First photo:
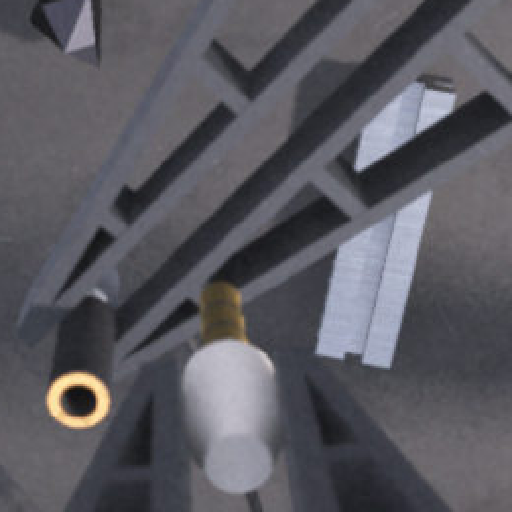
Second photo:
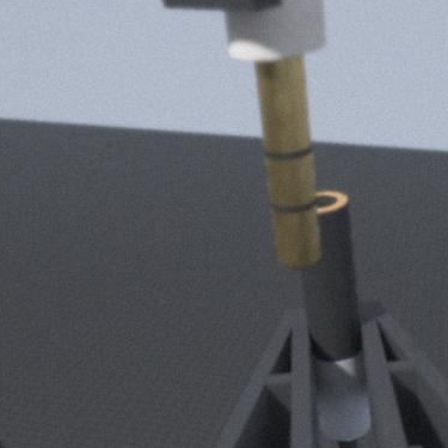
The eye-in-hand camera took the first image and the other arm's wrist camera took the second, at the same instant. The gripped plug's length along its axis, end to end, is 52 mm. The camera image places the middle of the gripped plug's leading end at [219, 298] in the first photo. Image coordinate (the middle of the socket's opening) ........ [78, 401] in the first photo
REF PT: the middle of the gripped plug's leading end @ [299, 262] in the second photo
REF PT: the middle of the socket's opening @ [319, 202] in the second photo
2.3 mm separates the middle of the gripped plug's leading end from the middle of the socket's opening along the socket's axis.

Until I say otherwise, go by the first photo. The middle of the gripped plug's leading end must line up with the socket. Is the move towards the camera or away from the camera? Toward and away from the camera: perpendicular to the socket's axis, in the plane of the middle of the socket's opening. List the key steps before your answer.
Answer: The first photo: tip at [219, 298], socket at [78, 401]
The second photo: tip at [299, 262], socket at [319, 202]
Let g be the gap along the axis, d the offset away from the first photo's camera, and s the offset to the right in the first photo
s ≈ 22.1 mm
In the first photo it looks -18.4 mm out along the axis: 0.49 g + 0.87 d - 0.1 s = -18.4
In the second photo it looks -8.2 mm out along the axis: 0.94 g + 0.27 d - 0.23 s = -8.2
Solving: g = 2.4 mm, d = -20.0 mm
Answer: away
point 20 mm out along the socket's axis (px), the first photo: [70, 465]
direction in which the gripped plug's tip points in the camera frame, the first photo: [-0.03, -0.41, 0.91]
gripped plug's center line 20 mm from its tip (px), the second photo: [285, 126]
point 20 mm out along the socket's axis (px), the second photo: [307, 90]
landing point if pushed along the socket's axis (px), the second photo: [301, 276]
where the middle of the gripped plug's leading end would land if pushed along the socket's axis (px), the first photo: [218, 292]
